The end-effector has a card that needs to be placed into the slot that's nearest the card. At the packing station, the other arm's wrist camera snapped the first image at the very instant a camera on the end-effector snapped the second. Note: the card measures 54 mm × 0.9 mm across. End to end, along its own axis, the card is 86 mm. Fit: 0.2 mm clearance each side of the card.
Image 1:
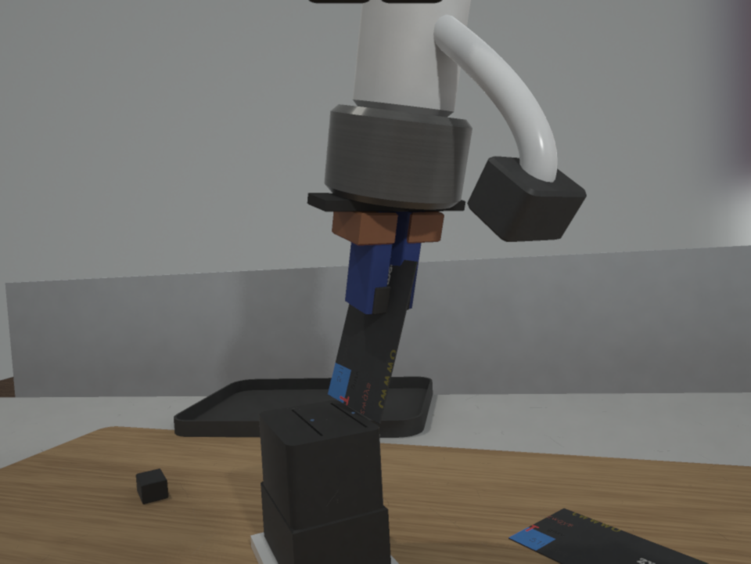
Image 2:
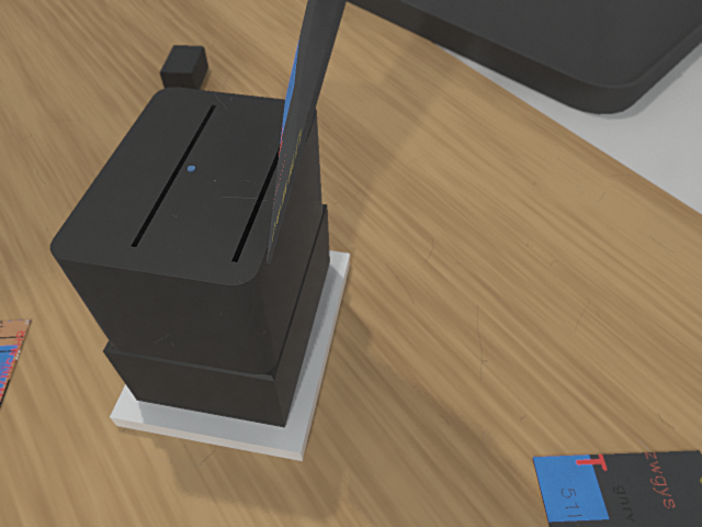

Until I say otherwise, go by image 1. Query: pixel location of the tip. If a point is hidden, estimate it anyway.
(352, 408)
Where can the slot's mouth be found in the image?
(347, 414)
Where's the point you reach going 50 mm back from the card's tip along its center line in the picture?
(372, 320)
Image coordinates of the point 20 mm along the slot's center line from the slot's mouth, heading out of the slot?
(345, 378)
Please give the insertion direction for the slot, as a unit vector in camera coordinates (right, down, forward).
[0.05, 1.00, 0.05]
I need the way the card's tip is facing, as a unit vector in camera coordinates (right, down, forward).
[-0.23, 0.97, -0.02]
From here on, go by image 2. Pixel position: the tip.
(278, 172)
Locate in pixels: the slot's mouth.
(268, 179)
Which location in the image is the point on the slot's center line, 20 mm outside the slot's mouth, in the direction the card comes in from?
(257, 112)
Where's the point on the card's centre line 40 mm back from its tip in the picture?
(313, 32)
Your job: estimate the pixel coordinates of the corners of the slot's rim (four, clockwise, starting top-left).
(291, 116), (296, 116), (238, 259), (232, 258)
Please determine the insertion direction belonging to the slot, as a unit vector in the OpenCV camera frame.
[0.00, 0.63, 0.78]
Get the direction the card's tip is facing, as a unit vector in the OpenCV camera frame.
[-0.27, 0.52, 0.81]
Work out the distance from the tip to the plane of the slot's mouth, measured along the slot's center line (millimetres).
3.0 mm
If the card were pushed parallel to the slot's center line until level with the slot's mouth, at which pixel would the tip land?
(279, 180)
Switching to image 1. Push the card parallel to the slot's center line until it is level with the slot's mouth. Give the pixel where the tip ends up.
(352, 413)
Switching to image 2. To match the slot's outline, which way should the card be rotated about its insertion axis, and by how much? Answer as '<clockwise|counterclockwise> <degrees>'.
clockwise 11
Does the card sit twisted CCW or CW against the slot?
It sits twisted 11° CCW.
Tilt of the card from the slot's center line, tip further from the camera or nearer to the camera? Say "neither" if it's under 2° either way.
further
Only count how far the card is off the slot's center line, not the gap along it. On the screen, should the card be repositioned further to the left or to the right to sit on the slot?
It should be repositioned further to the left.
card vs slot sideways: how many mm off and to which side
2.8 mm, right
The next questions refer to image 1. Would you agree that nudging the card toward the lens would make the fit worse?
No
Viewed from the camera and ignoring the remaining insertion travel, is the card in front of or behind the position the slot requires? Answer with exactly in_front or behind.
behind
